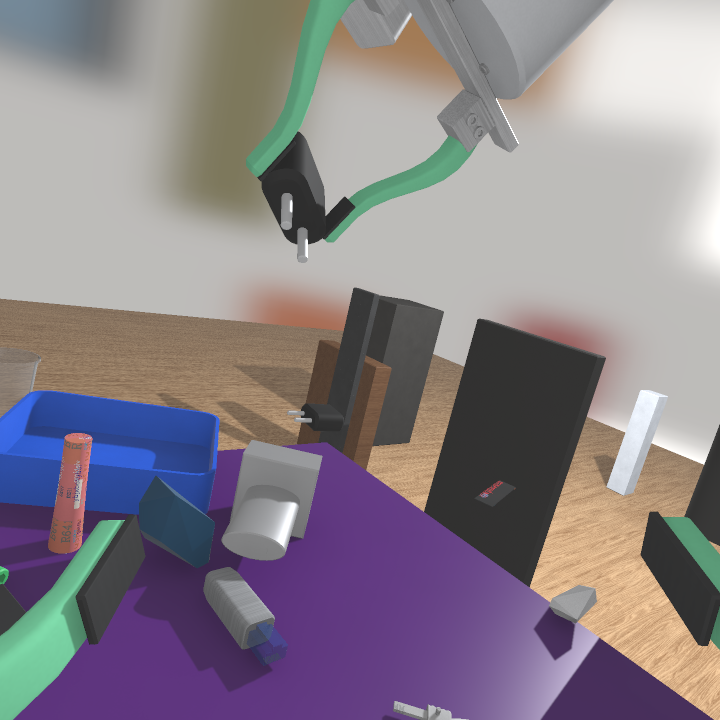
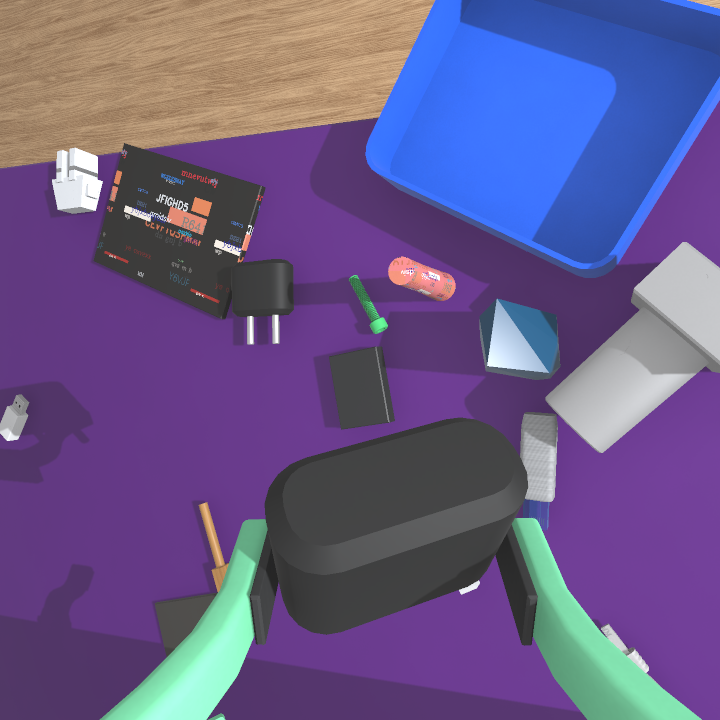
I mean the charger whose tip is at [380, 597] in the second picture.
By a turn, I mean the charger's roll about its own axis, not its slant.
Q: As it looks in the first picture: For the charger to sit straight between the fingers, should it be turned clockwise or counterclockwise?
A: Counterclockwise
